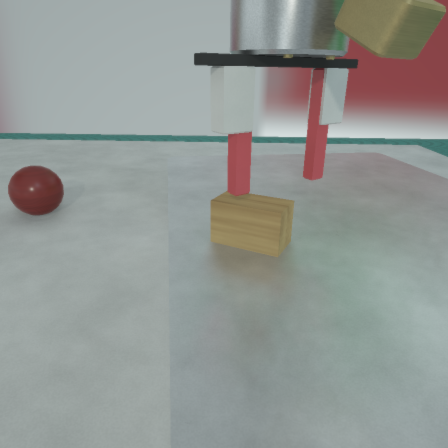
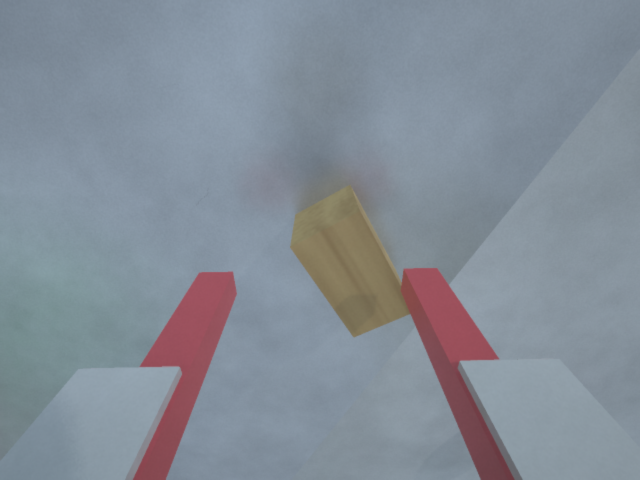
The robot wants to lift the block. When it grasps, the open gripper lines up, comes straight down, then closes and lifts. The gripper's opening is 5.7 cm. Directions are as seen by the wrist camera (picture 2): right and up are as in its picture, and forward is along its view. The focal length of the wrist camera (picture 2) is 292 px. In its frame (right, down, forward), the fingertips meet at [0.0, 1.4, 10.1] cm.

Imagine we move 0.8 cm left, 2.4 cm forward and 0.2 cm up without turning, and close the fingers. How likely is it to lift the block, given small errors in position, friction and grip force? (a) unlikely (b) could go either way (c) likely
a
